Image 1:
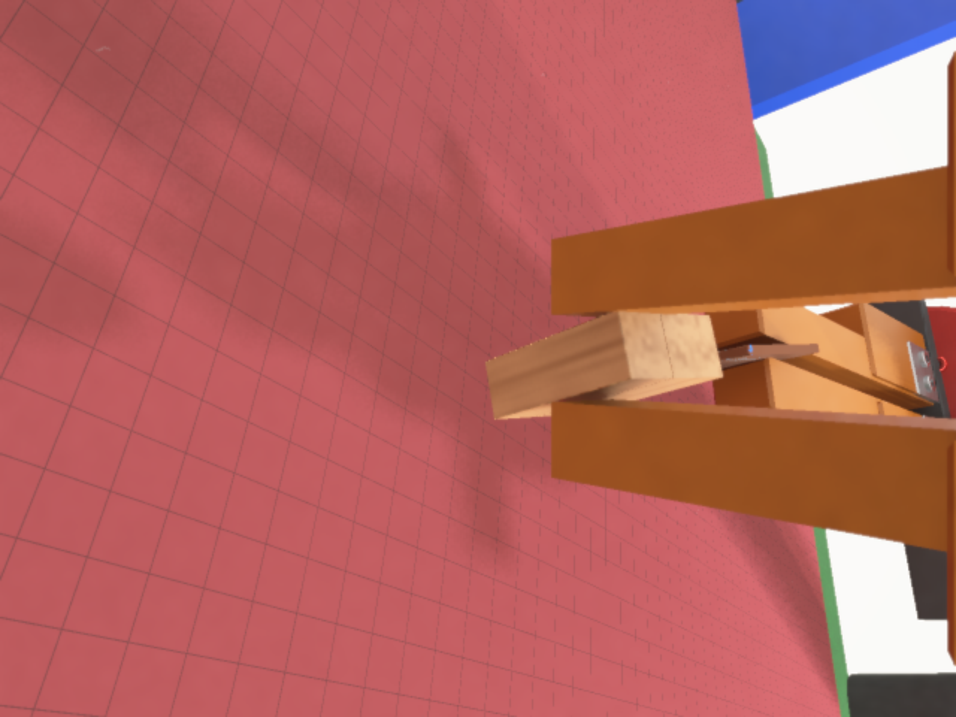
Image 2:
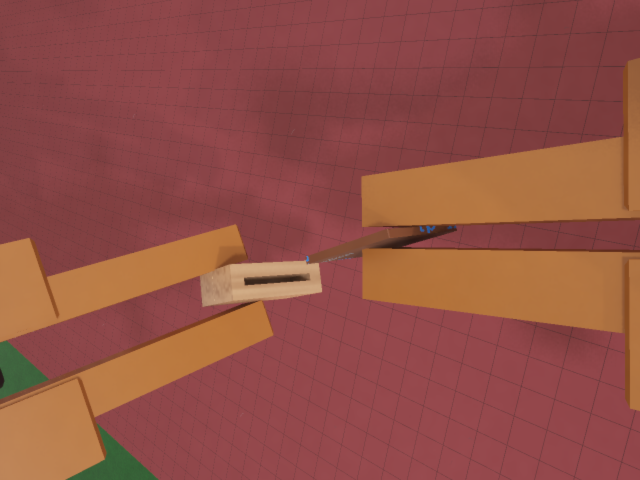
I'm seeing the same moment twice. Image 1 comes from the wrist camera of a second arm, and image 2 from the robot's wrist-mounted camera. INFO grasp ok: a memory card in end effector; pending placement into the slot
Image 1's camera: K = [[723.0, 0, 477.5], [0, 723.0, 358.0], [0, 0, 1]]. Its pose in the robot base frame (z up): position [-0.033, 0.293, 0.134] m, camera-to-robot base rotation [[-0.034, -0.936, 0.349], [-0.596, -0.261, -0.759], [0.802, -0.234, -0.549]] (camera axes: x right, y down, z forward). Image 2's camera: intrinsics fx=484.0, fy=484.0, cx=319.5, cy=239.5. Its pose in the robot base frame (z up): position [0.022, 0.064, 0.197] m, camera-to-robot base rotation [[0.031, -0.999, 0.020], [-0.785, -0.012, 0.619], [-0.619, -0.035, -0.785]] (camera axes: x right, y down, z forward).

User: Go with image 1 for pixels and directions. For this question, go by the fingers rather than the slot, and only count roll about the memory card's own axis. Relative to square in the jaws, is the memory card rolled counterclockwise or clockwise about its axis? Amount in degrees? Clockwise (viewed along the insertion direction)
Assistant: Counterclockwise, 4°

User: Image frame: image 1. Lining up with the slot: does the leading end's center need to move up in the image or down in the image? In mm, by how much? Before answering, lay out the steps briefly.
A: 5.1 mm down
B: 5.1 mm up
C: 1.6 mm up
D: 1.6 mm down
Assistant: Leading end at (697, 360), slot at (641, 368)
Gap along the axis ≈ 26.3 mm
Pushed straight in, it lands at (618, 360)
Its miss has a component of 8.5 px up in the image
Scale that way ≈ 5.21 px/mm
Offset = 8.5 / 5.21 = 1.6 mm
=> D

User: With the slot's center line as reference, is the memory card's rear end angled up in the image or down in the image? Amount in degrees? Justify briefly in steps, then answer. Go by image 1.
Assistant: Leading end at (697, 360)
20 mm back along its center line: (745, 358)
If it were straight, that would be at (747, 360)
The difference has a component of 2.3 px up in the image
At about 4.25 px/mm, that's 2.3 / 4.25 = 0.5 mm
Its rear end leans asin(0.5 / 20) = 1° that way, so its leading end points down in the image
=> Up, 1°

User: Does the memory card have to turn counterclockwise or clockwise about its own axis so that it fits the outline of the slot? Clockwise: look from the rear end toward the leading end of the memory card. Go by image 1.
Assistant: Clockwise

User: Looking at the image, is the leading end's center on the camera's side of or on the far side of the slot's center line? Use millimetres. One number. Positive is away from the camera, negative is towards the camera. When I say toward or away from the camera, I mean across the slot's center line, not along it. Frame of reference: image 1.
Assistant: 5.5

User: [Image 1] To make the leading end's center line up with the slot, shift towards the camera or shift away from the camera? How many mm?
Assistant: Towards, 5.5 mm

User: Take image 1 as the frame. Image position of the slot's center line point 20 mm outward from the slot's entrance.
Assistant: (703, 368)

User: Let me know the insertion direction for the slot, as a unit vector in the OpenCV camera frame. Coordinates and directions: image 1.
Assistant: [-0.78, 0.00, -0.63]

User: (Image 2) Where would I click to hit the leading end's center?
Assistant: (339, 256)

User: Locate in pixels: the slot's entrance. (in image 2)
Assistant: (278, 278)

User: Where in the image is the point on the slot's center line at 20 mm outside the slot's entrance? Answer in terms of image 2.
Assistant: (313, 270)

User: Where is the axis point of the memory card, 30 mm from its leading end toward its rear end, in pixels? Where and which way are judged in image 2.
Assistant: (418, 231)

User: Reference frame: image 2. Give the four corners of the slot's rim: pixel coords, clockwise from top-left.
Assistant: (243, 277), (309, 273), (310, 280), (244, 285)

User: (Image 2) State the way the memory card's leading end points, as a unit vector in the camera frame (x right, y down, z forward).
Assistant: [-0.58, 0.22, 0.78]

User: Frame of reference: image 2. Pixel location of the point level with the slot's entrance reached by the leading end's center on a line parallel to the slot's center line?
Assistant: (290, 269)

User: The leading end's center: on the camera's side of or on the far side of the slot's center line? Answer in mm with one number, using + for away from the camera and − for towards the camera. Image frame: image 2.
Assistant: 5.4

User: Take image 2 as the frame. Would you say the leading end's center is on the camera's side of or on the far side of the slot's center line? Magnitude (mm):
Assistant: Far side, 5.4 mm

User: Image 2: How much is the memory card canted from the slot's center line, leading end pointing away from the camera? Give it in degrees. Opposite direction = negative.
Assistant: -1

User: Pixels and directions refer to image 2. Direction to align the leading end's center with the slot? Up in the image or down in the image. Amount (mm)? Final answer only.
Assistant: Down, 2.1 mm

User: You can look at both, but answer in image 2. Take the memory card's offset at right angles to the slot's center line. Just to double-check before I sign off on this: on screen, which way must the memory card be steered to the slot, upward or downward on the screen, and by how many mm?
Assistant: Downward, 2.1 mm
